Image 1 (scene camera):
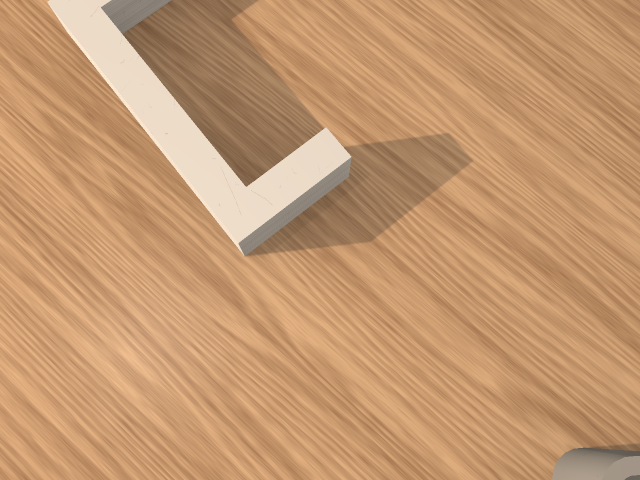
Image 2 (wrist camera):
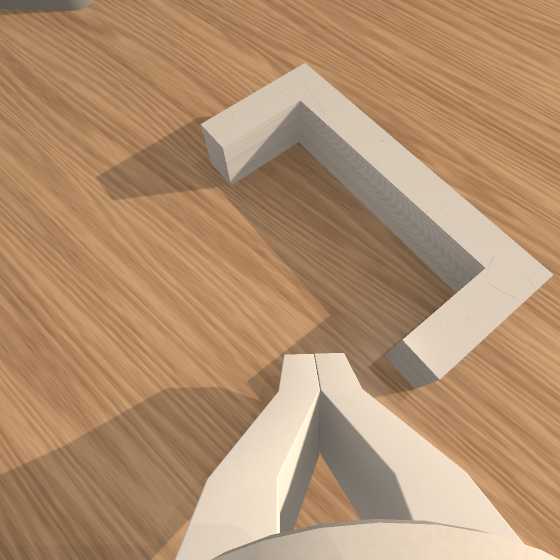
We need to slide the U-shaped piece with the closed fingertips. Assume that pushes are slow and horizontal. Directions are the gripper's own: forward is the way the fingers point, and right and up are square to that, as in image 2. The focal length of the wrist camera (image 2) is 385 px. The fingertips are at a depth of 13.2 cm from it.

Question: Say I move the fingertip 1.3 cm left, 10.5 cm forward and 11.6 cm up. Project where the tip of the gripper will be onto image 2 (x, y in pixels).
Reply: (268, 61)

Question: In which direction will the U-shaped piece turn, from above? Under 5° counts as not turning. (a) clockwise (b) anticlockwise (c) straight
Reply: a
